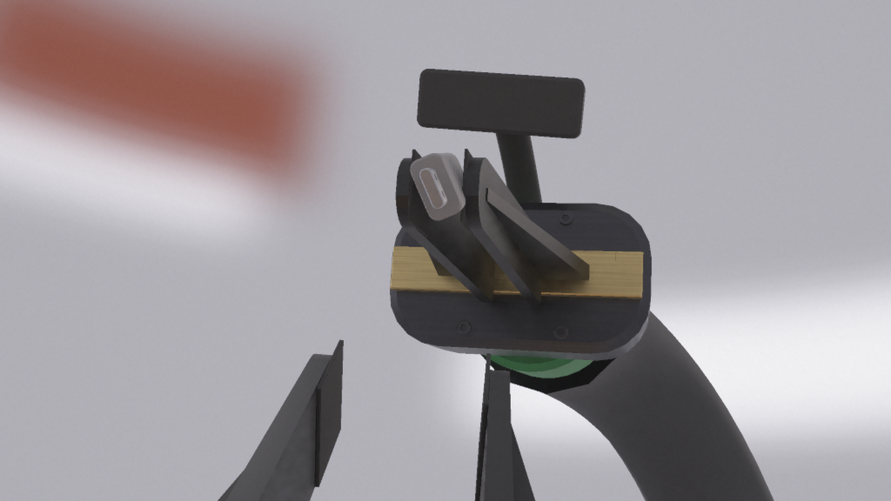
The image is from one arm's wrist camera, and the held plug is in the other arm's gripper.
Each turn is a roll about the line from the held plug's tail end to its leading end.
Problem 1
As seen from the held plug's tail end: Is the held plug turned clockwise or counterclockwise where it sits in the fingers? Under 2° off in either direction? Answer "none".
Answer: clockwise
